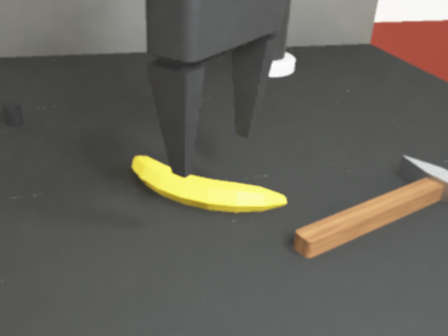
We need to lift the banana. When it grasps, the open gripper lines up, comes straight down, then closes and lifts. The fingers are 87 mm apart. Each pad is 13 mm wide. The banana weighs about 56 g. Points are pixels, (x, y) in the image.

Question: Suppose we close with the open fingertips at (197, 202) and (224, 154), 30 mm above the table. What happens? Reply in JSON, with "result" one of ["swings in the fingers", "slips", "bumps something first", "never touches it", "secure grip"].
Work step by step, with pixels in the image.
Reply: Way in: clear.
Between the pads: nothing. They close 7 mm short of it.
Answer: {"result": "never touches it"}
